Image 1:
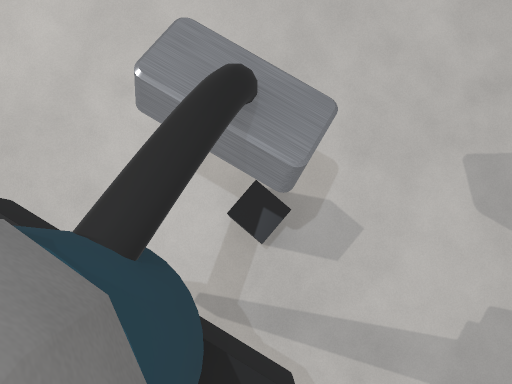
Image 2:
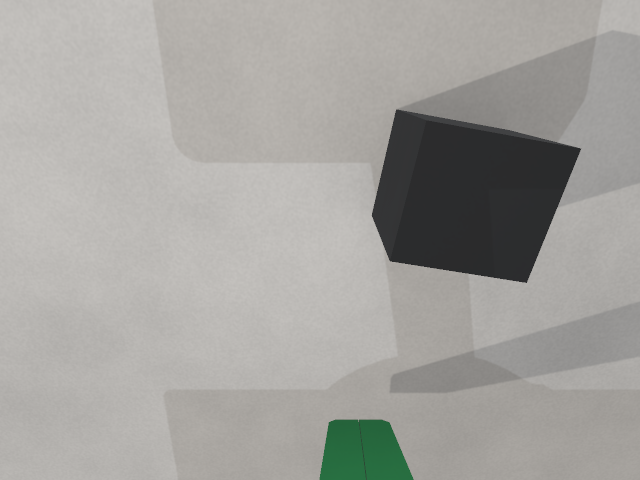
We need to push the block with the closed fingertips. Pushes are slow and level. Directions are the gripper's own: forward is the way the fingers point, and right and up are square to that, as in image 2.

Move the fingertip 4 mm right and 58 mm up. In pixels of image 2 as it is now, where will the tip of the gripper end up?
(391, 200)

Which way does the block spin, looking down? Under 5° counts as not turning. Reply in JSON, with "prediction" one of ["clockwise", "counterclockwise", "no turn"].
{"prediction": "clockwise"}
